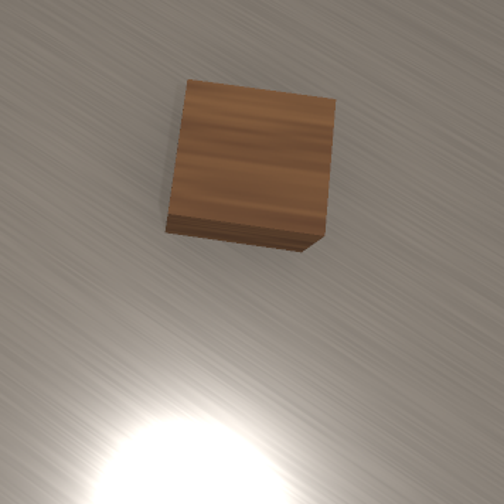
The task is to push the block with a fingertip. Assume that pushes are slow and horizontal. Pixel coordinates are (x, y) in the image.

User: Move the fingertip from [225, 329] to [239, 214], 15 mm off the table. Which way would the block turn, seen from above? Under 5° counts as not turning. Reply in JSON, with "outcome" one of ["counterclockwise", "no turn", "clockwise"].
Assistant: {"outcome": "no turn"}
